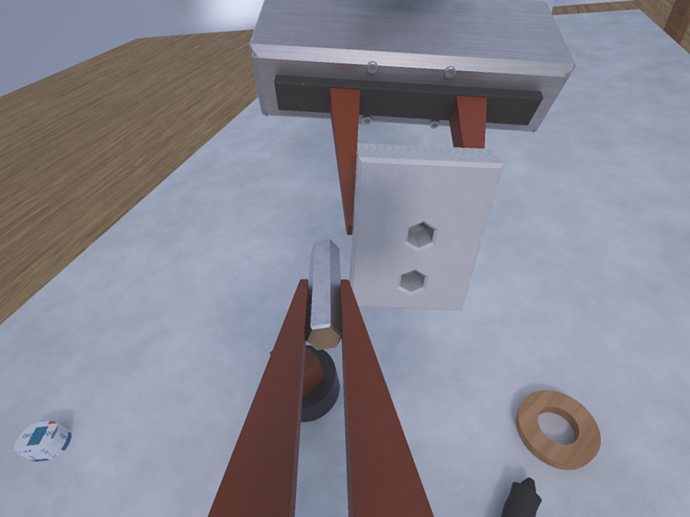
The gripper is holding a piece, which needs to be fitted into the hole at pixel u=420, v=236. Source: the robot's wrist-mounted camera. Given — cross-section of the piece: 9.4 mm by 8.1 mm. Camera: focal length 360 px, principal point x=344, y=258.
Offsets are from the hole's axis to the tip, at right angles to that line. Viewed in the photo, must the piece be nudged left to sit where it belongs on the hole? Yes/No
No
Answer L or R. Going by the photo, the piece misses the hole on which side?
L
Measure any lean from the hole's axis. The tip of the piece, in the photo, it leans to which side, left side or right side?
left
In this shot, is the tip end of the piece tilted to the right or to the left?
It's tilted to the left.
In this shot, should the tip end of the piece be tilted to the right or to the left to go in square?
It should be tilted to the right.
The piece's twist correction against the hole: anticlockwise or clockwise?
The twist correction is anticlockwise.
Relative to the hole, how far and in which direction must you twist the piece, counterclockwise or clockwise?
Twist it 18.9° counterclockwise.
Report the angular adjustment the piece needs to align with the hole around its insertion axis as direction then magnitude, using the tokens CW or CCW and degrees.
CCW 18.9
